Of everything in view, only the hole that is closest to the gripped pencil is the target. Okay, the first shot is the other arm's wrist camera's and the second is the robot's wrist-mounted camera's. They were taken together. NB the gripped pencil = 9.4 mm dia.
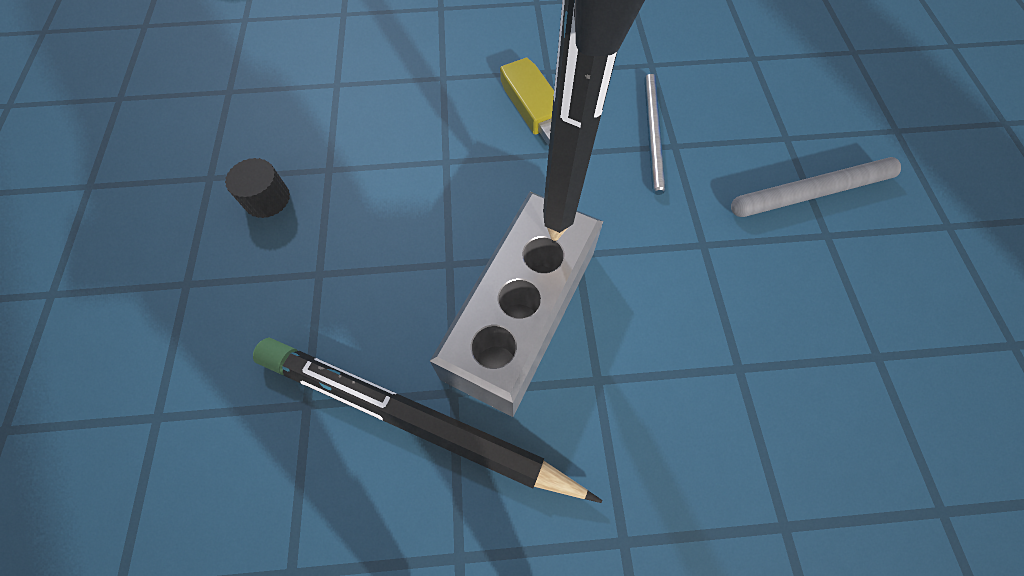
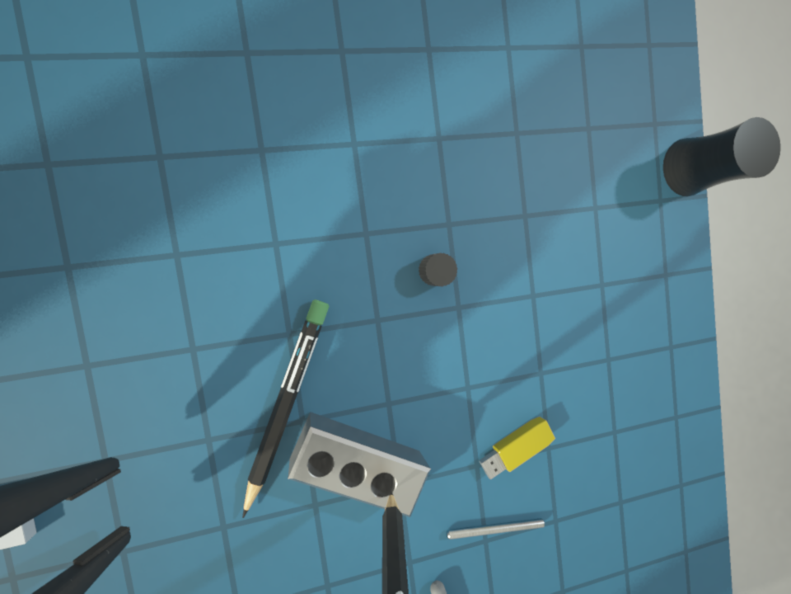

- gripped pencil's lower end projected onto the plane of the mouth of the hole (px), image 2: [390, 490]
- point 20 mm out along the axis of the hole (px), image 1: [547, 220]
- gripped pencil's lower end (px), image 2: [391, 492]
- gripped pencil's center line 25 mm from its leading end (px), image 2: [392, 521]
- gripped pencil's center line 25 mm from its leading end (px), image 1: [559, 210]
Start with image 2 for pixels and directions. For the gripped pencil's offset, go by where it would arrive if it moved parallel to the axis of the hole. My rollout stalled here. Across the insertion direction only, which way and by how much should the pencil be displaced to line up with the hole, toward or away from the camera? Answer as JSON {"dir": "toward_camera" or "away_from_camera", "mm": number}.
{"dir": "toward_camera", "mm": 4}
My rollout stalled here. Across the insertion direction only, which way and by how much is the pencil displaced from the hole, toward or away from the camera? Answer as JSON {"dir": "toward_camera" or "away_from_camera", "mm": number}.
{"dir": "away_from_camera", "mm": 4}
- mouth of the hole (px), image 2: [383, 485]
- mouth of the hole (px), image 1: [543, 254]
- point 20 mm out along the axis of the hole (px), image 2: [391, 506]
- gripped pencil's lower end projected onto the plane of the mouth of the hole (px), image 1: [553, 245]
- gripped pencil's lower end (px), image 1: [553, 242]
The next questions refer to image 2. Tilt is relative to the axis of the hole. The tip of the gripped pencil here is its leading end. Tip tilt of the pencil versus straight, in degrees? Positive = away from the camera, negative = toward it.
+4.2°
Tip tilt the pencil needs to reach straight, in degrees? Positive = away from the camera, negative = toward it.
-4.2°
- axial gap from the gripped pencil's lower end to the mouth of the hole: 2 mm
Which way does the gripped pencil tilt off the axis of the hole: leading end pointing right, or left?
right
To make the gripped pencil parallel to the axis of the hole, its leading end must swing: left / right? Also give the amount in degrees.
9.5 degrees left
